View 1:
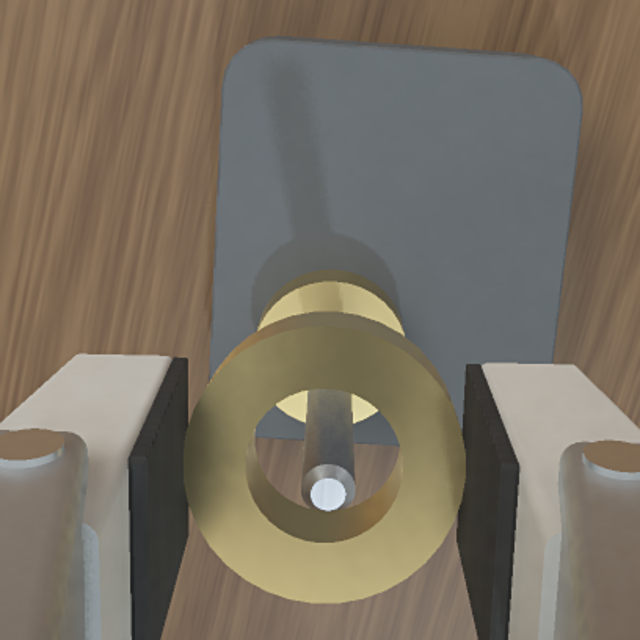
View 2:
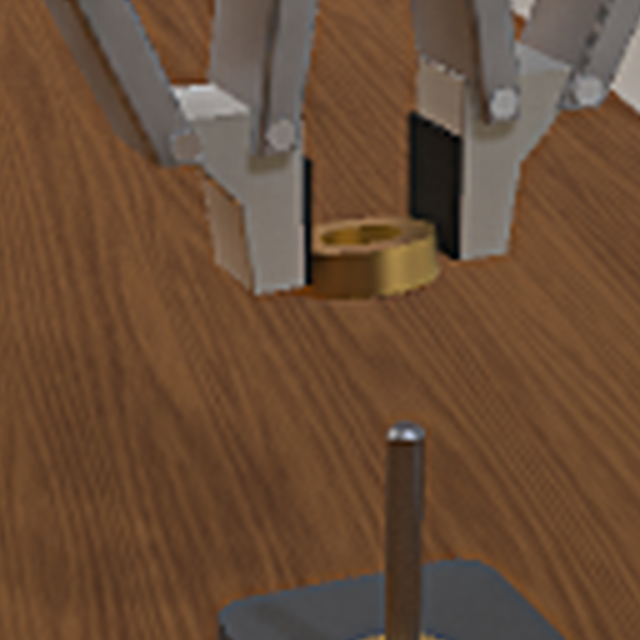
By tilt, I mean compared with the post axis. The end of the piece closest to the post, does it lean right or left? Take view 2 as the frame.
It leans right.
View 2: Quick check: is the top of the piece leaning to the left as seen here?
Yes.
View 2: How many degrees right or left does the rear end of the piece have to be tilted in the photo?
5° right.
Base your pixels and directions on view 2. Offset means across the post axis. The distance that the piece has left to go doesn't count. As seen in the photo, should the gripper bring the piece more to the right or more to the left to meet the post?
It should bring it more to the right.
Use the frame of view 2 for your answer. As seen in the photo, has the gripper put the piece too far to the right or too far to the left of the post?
It has put it too far to the left.
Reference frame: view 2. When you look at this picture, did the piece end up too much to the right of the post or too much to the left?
left
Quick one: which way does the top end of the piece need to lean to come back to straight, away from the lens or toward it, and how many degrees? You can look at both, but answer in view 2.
Toward the lens, 6°
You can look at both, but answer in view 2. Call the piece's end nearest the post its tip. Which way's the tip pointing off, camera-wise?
Toward the camera.
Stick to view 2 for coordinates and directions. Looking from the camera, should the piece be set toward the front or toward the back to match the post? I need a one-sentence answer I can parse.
It should be set toward the front.
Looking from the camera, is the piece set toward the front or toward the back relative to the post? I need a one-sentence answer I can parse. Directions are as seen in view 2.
It is set toward the back.
